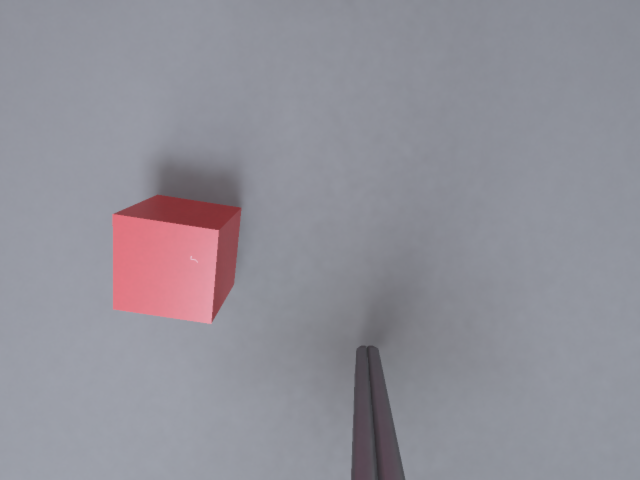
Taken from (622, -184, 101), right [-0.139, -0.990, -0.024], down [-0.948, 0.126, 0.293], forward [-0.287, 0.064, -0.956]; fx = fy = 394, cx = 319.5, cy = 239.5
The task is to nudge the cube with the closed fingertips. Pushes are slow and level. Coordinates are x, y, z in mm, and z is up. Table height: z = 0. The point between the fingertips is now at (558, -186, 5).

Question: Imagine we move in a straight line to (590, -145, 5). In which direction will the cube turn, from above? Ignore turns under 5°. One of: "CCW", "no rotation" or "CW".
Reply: CW

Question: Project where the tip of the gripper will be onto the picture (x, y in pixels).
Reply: (197, 267)
